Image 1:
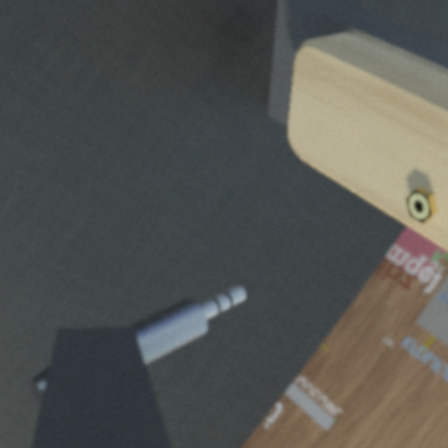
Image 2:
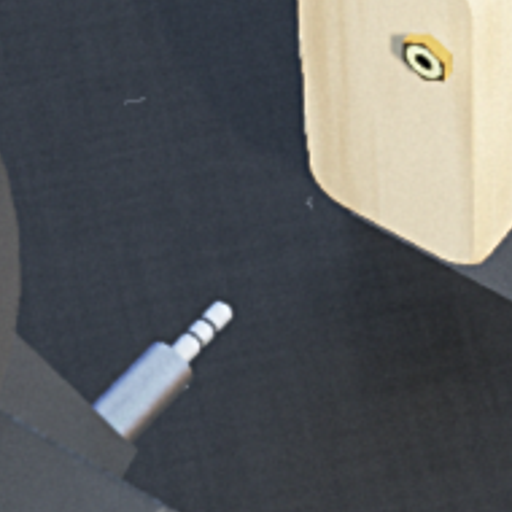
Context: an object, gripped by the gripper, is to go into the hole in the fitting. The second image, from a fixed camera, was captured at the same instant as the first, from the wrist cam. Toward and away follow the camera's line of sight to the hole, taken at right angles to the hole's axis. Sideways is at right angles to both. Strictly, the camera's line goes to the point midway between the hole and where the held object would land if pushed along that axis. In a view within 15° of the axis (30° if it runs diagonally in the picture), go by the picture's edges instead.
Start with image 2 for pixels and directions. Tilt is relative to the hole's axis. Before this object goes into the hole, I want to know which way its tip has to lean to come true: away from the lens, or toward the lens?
Toward the lens
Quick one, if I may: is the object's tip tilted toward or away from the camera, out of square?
Away
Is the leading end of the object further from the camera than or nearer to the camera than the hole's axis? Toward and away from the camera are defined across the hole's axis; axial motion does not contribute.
Nearer
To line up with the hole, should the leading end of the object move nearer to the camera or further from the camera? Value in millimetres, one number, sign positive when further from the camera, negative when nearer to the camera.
1.5
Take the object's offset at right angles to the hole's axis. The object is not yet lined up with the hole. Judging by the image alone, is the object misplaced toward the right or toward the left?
Toward the right
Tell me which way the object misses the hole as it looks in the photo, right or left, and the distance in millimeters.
Right, 2.7 millimeters
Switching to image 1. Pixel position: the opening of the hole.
[418, 206]
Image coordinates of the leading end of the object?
[241, 291]
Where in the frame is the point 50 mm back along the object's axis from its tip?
[50, 386]
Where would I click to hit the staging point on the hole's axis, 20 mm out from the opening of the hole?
[367, 228]
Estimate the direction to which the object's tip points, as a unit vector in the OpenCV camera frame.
[0.77, -0.26, 0.58]
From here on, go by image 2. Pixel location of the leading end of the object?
[224, 308]
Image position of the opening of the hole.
[423, 61]
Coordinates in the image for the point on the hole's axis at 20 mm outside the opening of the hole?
[355, 138]
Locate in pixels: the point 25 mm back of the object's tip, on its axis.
[126, 409]
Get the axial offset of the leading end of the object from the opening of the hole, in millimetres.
60.0 mm
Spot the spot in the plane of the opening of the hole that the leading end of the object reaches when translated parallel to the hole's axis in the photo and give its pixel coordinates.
[438, 68]
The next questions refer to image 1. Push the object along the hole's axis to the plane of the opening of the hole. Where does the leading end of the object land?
[417, 216]
